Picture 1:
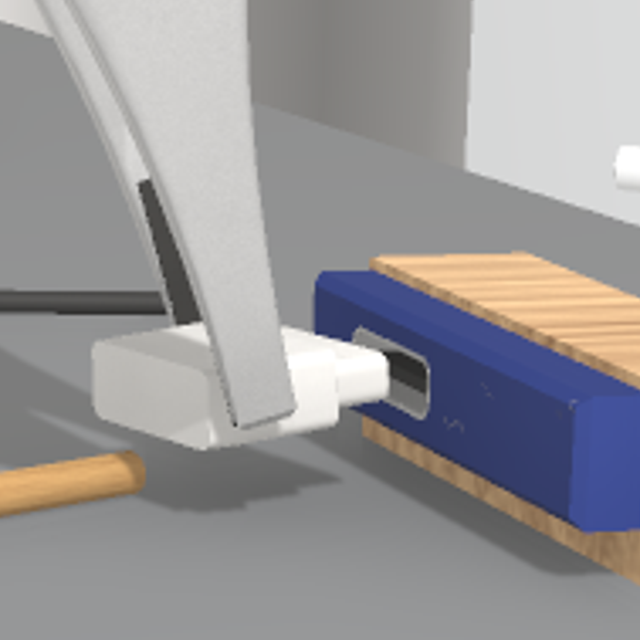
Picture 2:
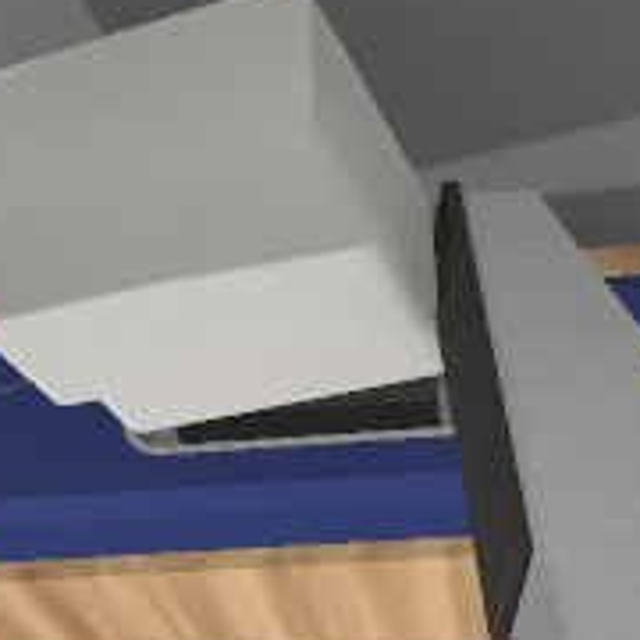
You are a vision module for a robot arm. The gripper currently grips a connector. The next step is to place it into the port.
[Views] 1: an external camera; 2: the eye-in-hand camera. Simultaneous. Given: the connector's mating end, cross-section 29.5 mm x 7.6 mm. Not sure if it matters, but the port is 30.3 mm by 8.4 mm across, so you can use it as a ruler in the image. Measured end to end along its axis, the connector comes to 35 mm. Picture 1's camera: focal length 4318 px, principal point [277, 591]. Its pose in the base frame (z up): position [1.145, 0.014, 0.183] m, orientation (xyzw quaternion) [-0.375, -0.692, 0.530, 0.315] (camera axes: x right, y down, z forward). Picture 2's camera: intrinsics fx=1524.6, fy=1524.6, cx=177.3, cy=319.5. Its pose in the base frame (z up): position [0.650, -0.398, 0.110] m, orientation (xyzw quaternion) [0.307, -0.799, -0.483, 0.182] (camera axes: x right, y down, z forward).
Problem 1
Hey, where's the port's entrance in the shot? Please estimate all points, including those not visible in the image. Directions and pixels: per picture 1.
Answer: [390, 372]
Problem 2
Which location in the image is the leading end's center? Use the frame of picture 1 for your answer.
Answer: [332, 362]
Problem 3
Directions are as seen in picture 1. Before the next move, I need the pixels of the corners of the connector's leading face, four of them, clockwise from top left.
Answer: [276, 323], [389, 353], [389, 402], [277, 370]
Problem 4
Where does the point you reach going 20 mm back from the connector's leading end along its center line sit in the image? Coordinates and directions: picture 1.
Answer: [228, 380]
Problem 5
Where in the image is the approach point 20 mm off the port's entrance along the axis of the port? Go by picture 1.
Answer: [272, 376]
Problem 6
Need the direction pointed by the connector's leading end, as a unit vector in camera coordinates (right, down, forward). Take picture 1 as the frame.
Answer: [0.81, -0.17, 0.56]
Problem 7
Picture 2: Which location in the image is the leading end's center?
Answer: [286, 364]
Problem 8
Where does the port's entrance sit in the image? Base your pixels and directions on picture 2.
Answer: [300, 392]
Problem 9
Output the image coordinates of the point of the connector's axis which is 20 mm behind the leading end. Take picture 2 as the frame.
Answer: [181, 235]
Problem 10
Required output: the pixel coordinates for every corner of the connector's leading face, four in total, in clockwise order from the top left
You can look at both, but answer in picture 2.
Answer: [126, 359], [459, 285], [466, 370], [123, 438]
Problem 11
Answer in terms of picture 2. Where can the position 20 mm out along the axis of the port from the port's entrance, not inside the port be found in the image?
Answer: [270, 283]
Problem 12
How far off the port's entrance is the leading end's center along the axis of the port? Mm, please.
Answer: 10.0 mm
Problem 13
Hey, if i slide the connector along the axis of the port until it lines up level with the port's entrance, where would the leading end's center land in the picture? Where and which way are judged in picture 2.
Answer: [300, 413]
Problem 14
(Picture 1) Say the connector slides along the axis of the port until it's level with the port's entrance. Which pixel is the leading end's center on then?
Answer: [390, 360]
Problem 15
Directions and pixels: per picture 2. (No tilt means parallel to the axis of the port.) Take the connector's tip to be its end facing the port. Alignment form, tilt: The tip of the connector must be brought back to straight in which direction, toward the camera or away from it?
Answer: The tip must be brought back 7.0° away from the camera.
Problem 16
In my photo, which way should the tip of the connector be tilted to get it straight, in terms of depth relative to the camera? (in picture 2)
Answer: Away from the camera
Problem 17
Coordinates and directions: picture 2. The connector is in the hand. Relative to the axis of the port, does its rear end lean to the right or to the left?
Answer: left
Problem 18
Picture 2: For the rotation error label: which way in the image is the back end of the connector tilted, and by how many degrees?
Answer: Left, 13.7°
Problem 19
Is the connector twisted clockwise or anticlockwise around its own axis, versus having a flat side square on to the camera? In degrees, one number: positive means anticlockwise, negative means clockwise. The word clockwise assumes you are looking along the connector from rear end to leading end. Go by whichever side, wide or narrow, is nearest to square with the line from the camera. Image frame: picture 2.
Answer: -32.7
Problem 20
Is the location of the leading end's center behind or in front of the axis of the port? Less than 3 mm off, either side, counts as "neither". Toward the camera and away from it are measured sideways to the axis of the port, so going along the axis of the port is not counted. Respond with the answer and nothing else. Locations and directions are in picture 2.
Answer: neither
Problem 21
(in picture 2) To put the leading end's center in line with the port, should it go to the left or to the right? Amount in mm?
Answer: 0.5 mm right
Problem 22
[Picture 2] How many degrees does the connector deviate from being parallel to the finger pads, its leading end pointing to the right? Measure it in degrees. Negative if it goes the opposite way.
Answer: 25.5
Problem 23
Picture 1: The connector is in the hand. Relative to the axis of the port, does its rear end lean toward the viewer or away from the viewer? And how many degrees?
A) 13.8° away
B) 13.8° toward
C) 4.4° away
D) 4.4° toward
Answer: B
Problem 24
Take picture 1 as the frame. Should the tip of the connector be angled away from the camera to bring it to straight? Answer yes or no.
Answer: no
